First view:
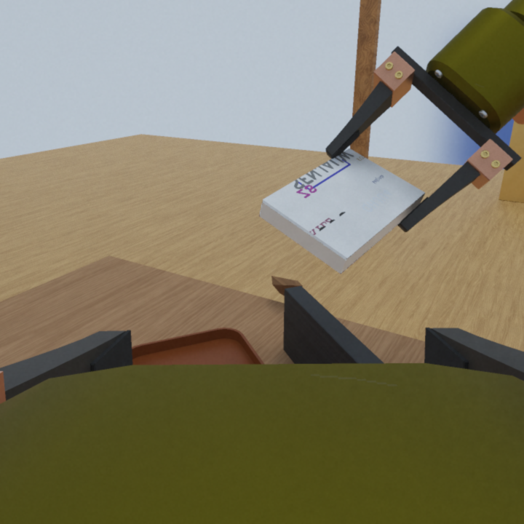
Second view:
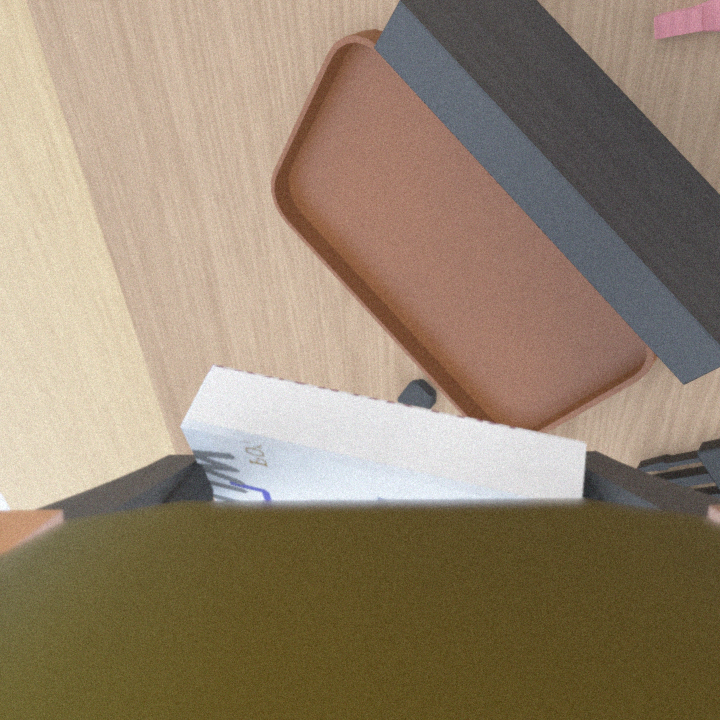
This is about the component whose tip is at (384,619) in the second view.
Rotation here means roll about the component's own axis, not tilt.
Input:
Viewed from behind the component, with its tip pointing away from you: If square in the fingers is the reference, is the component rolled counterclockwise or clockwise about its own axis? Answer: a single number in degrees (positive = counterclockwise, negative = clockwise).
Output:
-15
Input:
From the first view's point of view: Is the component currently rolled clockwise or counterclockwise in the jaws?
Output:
Counterclockwise
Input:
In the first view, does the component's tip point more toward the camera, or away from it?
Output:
Toward
